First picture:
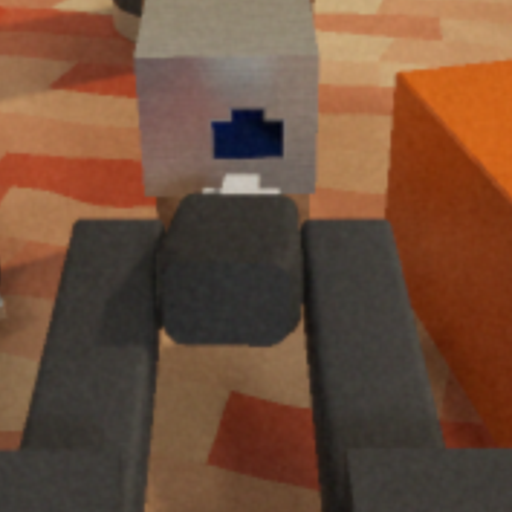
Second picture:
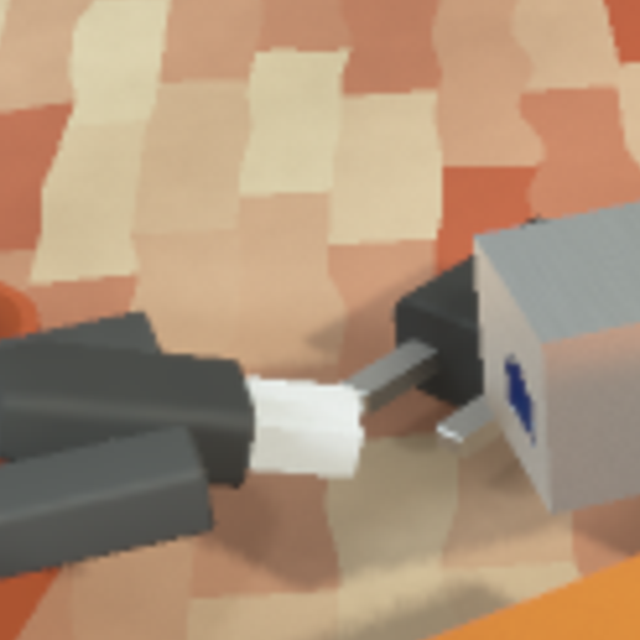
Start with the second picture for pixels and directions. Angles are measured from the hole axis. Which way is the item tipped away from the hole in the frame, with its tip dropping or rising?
dropping

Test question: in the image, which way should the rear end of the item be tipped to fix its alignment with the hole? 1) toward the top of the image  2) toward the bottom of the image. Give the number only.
2

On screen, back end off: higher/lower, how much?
Higher, 16°

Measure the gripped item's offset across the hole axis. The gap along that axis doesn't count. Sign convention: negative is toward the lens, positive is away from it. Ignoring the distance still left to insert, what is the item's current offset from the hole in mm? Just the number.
1.1

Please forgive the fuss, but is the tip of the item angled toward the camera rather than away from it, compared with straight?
No

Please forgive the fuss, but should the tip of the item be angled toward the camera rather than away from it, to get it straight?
Yes
